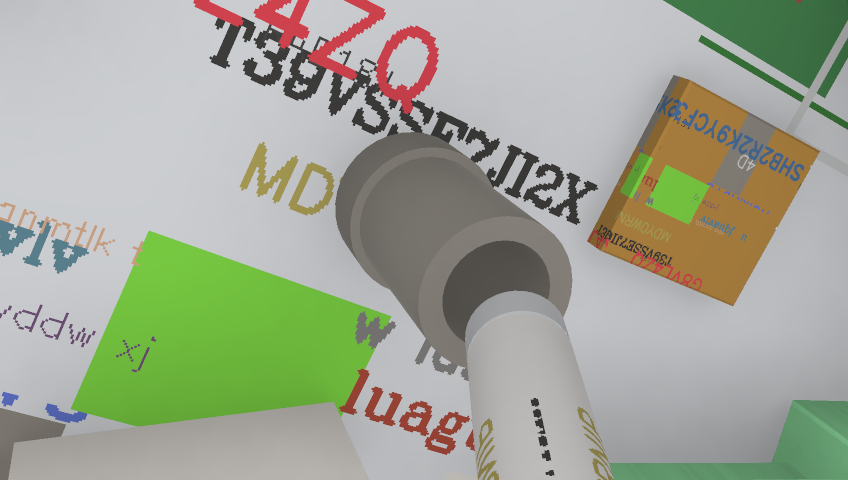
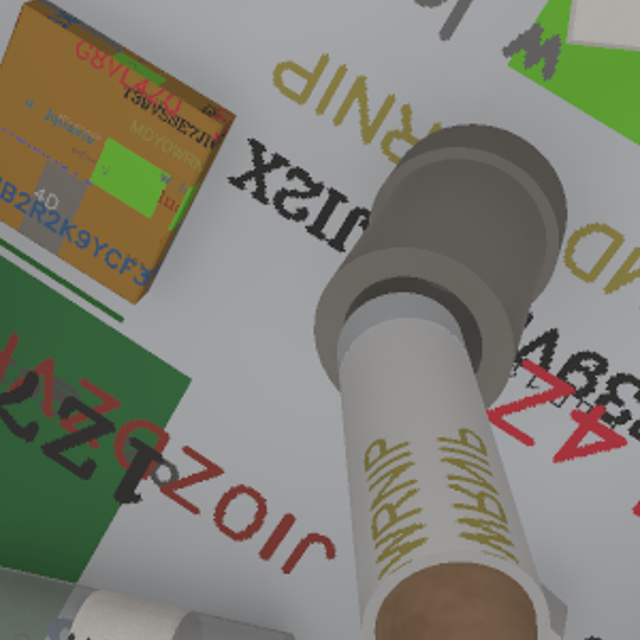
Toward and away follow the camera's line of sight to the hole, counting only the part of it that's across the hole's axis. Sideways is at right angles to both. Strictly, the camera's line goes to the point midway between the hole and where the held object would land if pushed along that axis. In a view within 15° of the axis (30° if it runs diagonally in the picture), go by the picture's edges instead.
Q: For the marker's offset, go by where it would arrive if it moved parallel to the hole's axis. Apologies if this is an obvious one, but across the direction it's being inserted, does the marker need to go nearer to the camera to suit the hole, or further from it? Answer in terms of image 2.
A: further
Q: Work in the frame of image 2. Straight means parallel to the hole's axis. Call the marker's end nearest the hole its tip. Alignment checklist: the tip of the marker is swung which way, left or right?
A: left
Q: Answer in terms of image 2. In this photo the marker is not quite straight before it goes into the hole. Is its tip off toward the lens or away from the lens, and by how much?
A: Away from the lens, 8°
